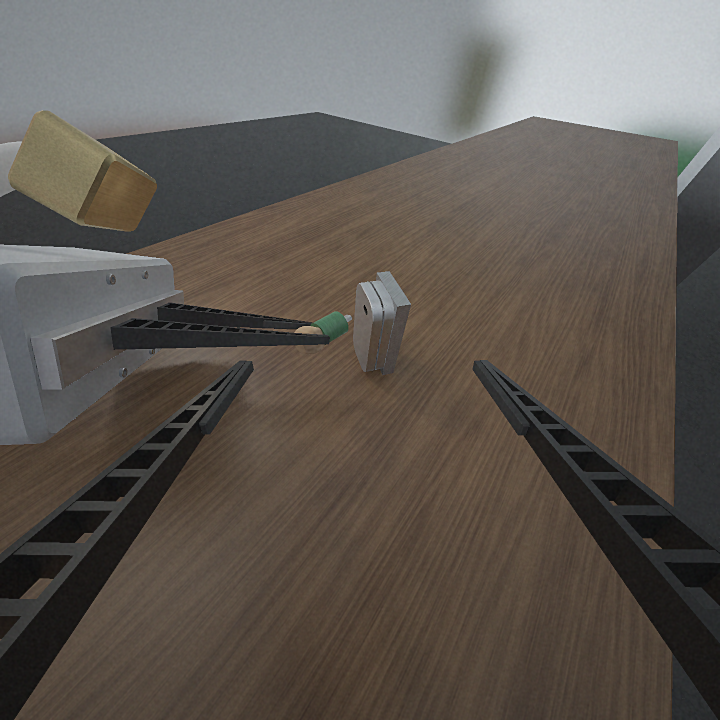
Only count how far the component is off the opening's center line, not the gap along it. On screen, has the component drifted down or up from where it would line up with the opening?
Down

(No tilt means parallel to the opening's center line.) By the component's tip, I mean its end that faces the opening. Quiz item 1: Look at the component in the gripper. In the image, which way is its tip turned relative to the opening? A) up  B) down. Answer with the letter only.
A

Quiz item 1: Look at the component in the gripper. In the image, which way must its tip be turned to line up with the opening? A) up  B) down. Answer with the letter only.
B

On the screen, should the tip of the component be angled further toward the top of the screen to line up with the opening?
No

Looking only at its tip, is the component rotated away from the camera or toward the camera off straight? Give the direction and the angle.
Away from the camera, 20.1°

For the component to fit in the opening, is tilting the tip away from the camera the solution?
No
